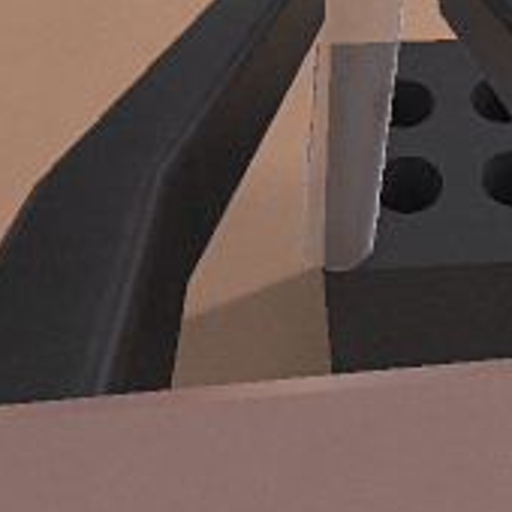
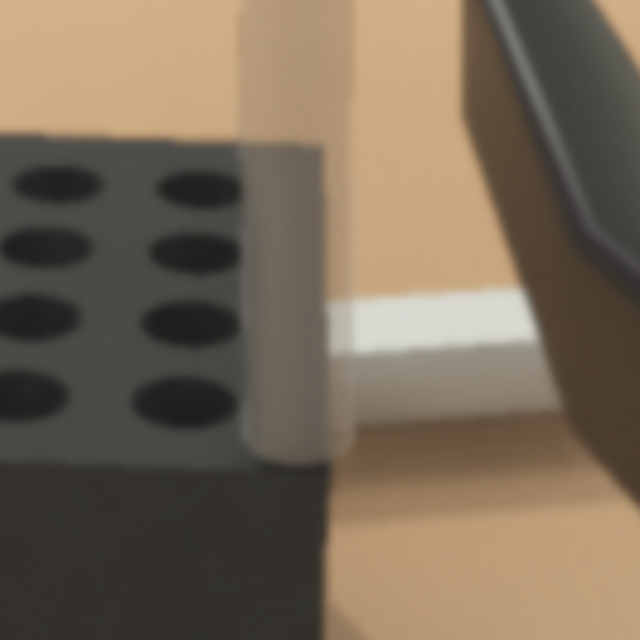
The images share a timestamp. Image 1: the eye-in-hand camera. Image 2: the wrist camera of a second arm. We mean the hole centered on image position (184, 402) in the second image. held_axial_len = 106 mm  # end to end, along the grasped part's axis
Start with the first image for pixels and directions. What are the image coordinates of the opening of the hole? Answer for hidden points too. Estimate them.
(407, 183)
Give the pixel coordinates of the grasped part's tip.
(337, 243)
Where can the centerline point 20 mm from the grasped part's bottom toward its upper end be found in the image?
(346, 146)
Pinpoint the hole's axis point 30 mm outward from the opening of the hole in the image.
(405, 47)
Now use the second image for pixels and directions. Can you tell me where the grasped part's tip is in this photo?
(299, 444)
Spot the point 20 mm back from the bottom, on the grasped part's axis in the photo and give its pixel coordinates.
(297, 257)
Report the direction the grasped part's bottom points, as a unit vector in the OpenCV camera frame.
[0.02, 0.97, 0.24]
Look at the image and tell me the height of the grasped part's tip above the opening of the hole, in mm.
1.9
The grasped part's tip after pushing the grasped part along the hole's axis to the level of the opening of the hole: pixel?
(298, 461)
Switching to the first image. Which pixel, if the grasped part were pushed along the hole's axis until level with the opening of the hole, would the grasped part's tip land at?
(337, 251)
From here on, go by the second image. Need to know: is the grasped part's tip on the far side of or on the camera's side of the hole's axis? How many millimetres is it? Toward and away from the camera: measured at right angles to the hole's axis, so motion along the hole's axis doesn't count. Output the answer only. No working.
11.3 mm to the camera's side
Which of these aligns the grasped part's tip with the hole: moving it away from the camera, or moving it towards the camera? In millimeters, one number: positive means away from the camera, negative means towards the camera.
11.3
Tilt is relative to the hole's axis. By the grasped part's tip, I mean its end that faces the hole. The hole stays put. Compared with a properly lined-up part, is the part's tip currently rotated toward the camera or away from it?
The tip is rotated 7° toward the camera.
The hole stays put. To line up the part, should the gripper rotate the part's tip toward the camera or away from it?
Rotate the tip 7° away from the camera.
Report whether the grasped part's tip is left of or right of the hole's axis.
right
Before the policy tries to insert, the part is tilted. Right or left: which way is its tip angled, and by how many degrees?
Right, 3 degrees
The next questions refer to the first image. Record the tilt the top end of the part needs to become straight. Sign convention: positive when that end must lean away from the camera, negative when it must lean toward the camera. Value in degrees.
-3°
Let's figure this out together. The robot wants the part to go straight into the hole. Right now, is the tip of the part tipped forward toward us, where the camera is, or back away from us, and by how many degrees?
Forward toward us, 3 degrees.
